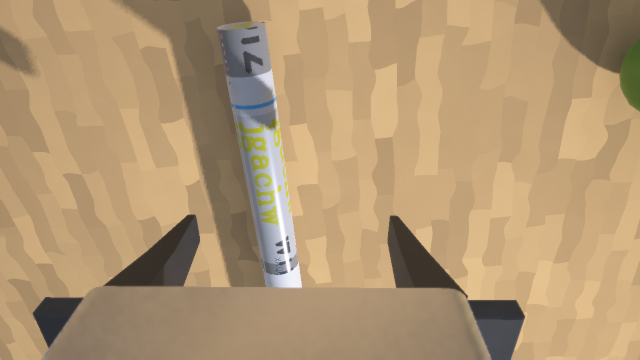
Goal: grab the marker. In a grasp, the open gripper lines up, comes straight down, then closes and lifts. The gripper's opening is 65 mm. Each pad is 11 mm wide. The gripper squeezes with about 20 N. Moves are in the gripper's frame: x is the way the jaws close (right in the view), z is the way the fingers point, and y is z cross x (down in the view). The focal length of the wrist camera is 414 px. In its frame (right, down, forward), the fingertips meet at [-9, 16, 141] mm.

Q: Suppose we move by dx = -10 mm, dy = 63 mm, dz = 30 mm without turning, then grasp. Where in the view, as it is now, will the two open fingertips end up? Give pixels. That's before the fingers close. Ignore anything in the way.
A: [213, 298] and [349, 299]

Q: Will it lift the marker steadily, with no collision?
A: Yes.

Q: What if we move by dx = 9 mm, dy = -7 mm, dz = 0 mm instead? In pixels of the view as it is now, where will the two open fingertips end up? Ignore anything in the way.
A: [221, 210] and [416, 211]

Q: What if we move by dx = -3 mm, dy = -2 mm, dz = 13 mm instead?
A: [199, 202] and [376, 203]
